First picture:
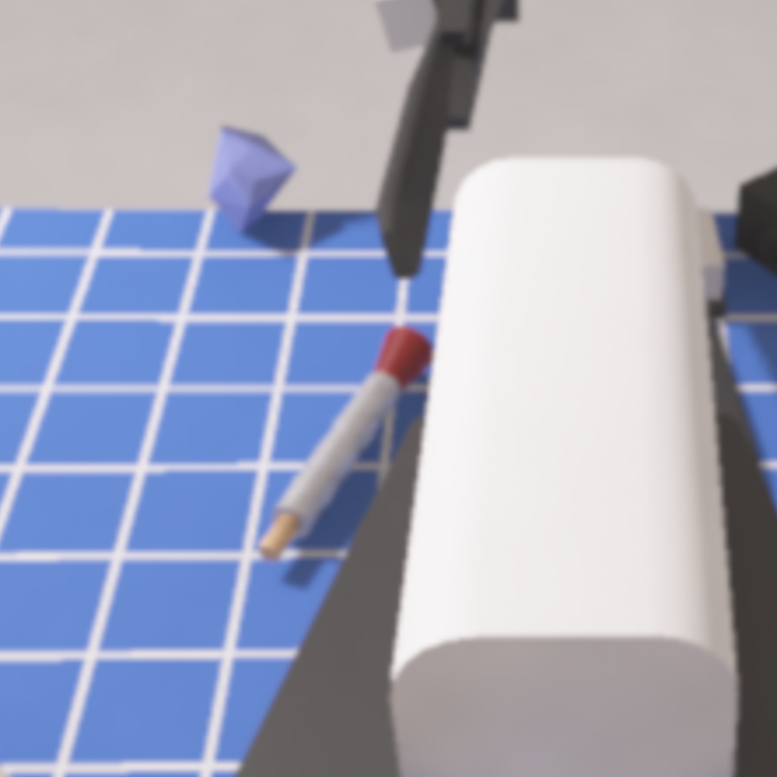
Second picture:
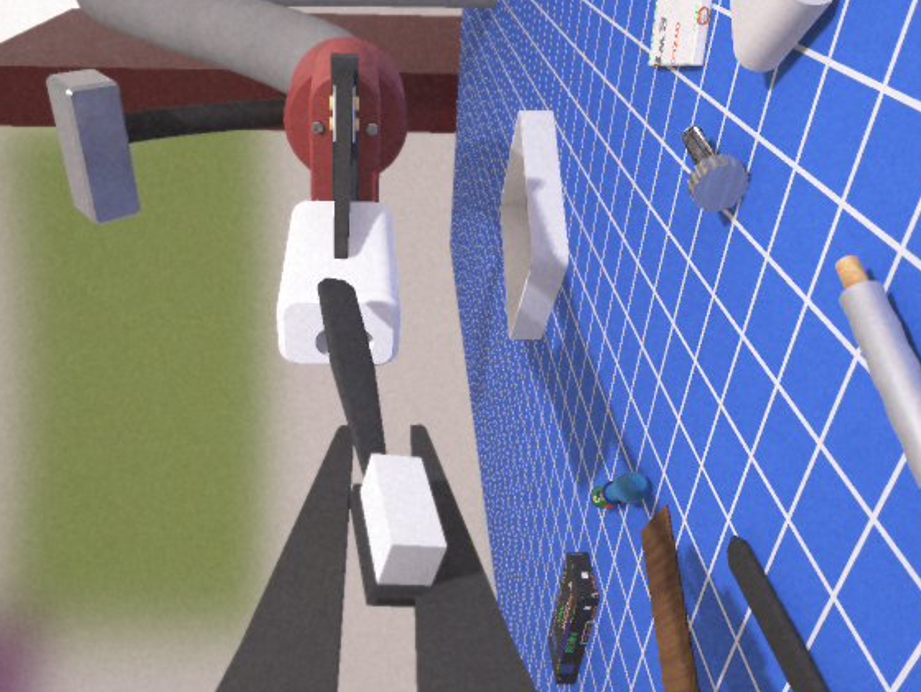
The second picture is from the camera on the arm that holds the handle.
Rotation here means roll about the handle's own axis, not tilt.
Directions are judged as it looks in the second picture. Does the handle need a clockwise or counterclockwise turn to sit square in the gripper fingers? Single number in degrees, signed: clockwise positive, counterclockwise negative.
-15

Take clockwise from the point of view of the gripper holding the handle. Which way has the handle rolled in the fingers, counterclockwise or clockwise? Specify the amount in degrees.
Clockwise, 15 deg

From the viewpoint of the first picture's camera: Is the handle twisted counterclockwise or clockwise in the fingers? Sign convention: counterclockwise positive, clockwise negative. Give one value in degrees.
15

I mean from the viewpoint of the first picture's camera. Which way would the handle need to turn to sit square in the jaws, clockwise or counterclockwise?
Clockwise
